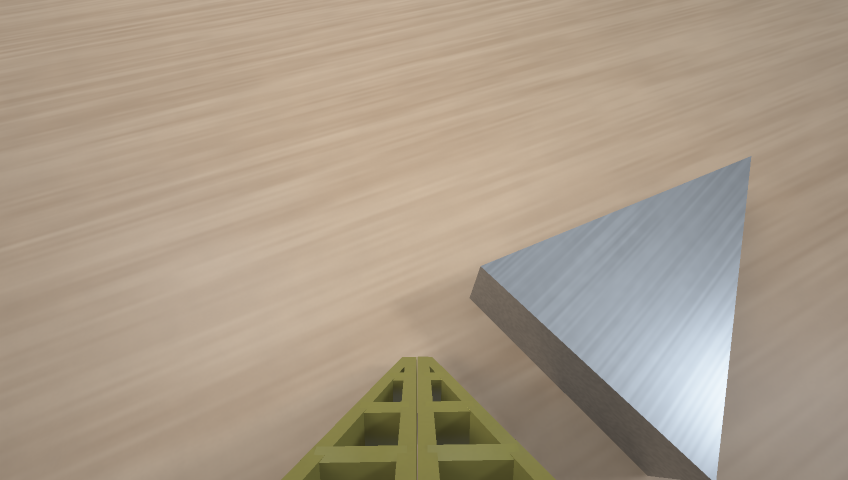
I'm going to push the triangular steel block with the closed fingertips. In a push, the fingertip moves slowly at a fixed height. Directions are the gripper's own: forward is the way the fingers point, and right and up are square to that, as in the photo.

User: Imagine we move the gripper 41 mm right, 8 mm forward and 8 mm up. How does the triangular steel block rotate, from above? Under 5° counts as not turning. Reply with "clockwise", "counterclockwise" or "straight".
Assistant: straight
